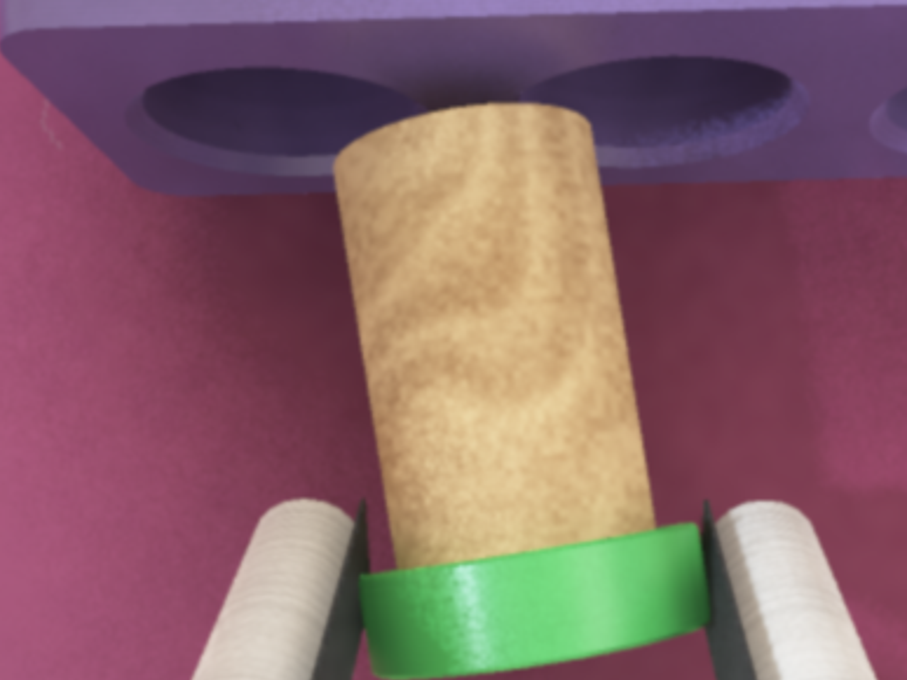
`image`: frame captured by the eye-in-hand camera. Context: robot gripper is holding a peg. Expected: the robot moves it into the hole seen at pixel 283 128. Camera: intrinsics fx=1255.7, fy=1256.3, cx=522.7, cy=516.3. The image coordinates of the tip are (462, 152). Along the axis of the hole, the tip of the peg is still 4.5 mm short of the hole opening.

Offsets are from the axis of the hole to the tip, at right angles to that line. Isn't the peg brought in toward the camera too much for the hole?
Yes
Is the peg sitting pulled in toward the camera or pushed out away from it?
Pulled in toward the camera, 5.1 mm.
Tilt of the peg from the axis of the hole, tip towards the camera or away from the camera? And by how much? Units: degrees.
Towards, 1 degree
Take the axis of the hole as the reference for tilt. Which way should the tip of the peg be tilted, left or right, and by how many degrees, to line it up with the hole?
Right, 8 degrees
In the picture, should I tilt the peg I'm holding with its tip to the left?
No
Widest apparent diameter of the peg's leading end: 260 px
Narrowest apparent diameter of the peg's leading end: 80 px
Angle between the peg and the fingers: 62 degrees
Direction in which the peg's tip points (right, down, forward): [-0.16, -0.99, 0.02]
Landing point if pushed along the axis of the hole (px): (462, 115)
